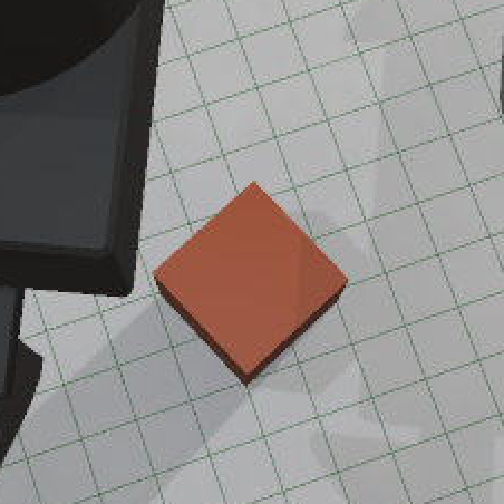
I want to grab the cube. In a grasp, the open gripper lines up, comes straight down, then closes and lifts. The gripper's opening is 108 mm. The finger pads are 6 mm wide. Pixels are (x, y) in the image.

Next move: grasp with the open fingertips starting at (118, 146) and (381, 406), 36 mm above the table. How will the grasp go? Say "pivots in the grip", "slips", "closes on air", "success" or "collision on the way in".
success
